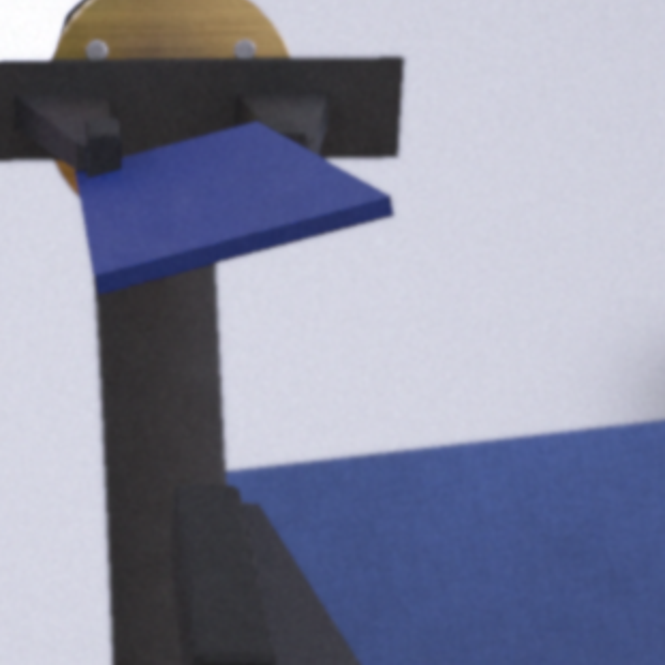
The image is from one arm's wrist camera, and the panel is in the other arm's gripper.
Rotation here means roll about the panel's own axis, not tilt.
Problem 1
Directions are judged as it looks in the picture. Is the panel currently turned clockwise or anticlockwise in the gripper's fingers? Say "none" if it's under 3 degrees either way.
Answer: anticlockwise

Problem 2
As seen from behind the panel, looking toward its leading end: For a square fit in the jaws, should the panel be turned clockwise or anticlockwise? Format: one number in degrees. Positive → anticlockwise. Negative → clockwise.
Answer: 14

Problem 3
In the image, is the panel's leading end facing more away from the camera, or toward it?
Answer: toward

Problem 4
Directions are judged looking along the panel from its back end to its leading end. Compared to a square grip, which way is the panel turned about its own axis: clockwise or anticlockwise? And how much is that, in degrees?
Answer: clockwise, 14 degrees

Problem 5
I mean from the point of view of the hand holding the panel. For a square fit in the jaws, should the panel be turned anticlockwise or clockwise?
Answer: anticlockwise
